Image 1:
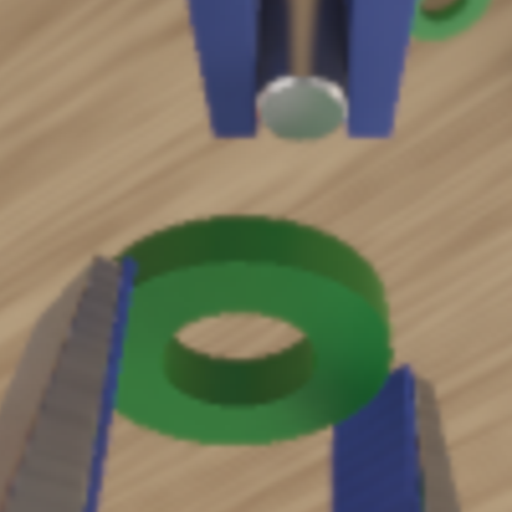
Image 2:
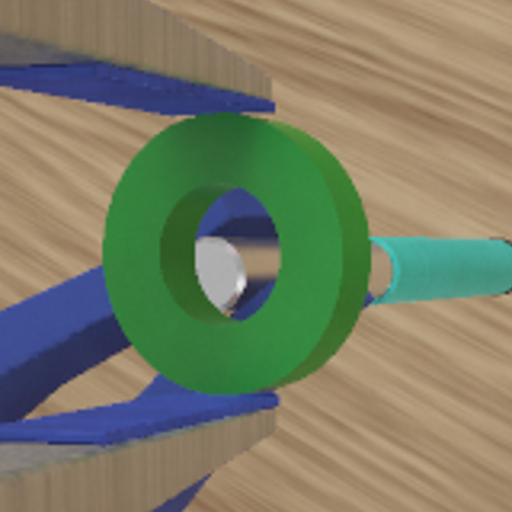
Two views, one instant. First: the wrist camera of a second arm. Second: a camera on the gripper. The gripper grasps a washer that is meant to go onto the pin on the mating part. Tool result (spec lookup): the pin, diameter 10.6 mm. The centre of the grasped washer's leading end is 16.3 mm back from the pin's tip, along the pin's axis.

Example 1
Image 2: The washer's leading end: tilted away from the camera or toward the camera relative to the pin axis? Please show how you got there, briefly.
If it were straight, the washer would be seen about 31° from end-on
It's seen about 35° from end-on
Its rear end leans 35 - 31 = 4° away from the camera, so its leading end points toward the camera
Final answer: Toward
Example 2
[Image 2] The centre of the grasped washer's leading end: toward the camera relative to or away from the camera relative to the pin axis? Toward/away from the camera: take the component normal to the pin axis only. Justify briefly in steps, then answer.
Image 2: leading end at (252, 254), pin at (207, 275)
Image 1: leading end at (239, 313), pin at (301, 114)
Let g be the gap along the axis, d the offset away from image 2's camera, and s the offset downward in image 2
s ≈ -2.6 mm
In image 2 it looks -5.3 mm out along the axis: 0.54 g + 0.84 d + 0.01 s = -5.3
In image 1 it looks 22.4 mm out along the axis: 0.71 g - 0.59 d - 0.38 s = 22.4
Solving: g = 16.3 mm, d = -16.7 mm
Final answer: Toward
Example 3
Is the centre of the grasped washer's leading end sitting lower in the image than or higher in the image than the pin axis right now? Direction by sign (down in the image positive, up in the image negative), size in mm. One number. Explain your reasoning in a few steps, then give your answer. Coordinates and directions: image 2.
Leading end at (252, 254), pin at (207, 275)
Gap along the axis ≈ 16.3 mm
Pushed straight on, it lands at (317, 254)
Its miss has a component of 19.1 px up in the image
Scale that way ≈ 7.38 px/mm
Offset = 19.1 / 7.38 = 2.6 mm
Final answer: -2.6
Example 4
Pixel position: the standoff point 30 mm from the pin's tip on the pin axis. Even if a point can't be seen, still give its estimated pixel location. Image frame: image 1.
(300, 342)
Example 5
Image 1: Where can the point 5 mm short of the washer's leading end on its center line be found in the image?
(239, 350)
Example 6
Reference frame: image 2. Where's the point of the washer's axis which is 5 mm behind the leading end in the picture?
(227, 254)
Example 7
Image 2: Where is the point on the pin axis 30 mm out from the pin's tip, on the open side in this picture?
(61, 279)
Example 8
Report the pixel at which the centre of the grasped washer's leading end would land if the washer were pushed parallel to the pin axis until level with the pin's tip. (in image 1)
(245, 201)
